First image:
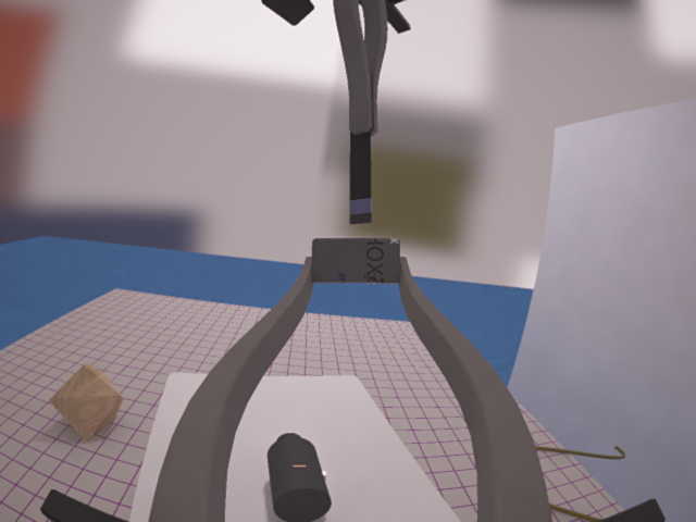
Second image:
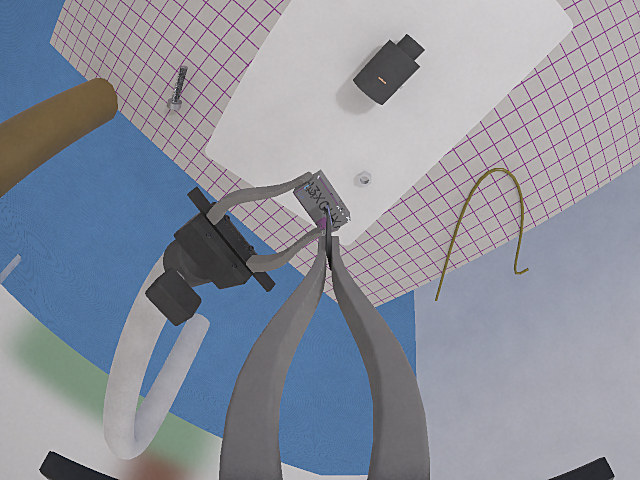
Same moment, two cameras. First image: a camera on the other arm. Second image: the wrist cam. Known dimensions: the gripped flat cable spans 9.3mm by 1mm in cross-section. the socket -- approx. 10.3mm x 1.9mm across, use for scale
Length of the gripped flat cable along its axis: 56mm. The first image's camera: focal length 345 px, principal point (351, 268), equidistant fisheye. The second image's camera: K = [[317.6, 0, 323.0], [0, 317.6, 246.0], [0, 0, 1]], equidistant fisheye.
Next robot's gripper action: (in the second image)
Roll the gripped flat cable 22° counterclockwise, as seen from its tail end. Move the gripped flat cable 0.0053 m away from the camera. Then push it straight in.
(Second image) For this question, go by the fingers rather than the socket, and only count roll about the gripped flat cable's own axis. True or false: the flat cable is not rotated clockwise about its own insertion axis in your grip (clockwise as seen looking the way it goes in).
True
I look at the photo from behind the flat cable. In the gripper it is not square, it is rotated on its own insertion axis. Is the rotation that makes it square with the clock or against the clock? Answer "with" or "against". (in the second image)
with
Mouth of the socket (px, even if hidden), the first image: (371, 241)
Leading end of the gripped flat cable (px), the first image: (360, 223)
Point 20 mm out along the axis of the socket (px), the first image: (370, 191)
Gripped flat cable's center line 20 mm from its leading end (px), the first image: (360, 176)
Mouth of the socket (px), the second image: (328, 214)
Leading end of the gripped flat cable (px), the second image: (329, 210)
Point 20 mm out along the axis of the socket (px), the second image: (327, 228)
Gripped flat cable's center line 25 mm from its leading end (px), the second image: (328, 228)
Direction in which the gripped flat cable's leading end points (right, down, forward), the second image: [0.02, -0.43, 0.90]
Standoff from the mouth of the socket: 0.0078 m
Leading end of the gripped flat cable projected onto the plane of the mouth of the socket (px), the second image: (329, 206)
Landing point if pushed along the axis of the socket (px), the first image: (360, 242)
